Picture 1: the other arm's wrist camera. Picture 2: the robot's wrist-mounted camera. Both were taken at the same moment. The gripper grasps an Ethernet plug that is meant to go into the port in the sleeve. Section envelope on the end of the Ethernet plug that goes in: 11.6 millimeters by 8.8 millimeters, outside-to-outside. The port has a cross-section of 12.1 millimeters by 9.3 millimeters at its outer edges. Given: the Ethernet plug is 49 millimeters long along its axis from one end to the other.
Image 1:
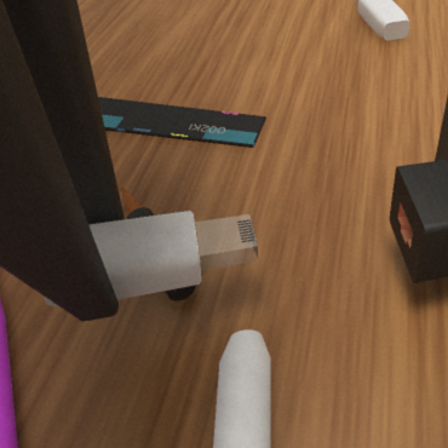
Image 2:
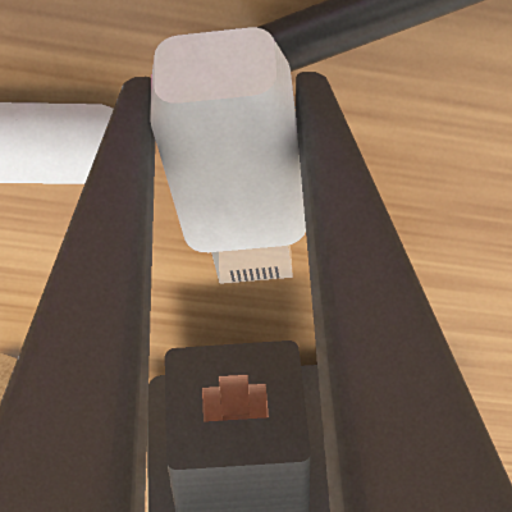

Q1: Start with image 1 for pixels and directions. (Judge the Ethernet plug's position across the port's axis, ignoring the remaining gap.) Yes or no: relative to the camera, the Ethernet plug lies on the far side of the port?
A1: Yes

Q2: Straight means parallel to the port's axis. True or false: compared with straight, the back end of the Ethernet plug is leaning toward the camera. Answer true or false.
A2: true

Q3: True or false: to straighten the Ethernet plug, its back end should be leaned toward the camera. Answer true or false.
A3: false

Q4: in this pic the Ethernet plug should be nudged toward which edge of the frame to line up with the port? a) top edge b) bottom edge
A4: b

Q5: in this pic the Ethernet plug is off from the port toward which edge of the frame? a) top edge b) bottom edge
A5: a
